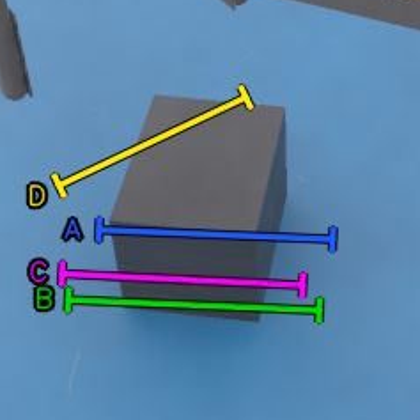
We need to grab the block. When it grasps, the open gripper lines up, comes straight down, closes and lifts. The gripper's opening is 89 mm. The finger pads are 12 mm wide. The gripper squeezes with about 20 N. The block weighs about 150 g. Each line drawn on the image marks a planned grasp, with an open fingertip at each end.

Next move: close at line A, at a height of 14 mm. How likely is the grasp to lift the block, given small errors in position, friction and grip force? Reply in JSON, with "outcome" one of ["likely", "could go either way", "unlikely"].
{"outcome": "likely"}
